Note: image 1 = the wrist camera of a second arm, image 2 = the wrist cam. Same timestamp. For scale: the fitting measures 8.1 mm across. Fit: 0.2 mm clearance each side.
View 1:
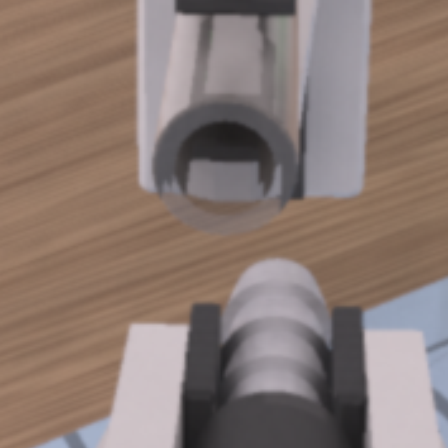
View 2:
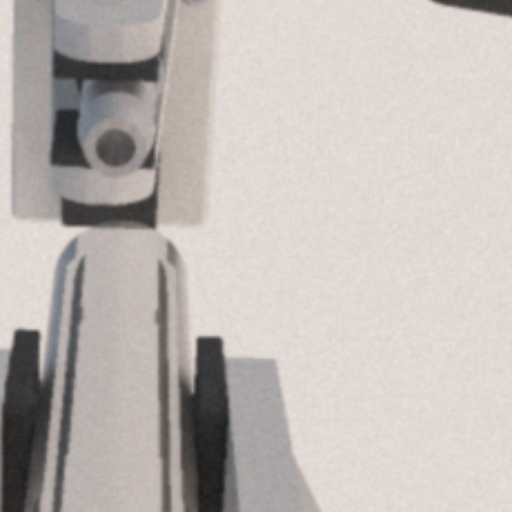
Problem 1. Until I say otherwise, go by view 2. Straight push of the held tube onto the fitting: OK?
No. Move the held tube 1.1 mm left and 4.6 mm to the near side. Then slide it straight on.
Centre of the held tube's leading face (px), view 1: [224, 168]
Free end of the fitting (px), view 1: [277, 297]
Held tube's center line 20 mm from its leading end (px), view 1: [231, 91]
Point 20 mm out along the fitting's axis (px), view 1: [279, 198]
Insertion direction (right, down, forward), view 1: [-0.03, 0.42, -0.90]
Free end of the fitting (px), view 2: [115, 148]
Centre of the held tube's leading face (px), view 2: [120, 283]
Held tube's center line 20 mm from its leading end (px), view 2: [116, 378]
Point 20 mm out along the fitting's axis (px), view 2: [111, 219]
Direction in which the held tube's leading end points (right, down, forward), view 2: [0.03, -0.43, 0.90]
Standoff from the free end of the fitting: 23.9 mm
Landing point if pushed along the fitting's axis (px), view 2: [124, 191]
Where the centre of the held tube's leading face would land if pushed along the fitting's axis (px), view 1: [214, 283]
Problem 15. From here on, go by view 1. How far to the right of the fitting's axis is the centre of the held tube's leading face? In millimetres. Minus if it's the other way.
-4.7
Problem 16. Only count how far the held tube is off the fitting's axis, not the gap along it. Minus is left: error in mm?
-4.7 mm
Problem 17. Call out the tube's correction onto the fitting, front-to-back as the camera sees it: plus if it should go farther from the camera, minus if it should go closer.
+0.9 mm
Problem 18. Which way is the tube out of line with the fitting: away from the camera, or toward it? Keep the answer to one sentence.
It is out of line toward the camera.
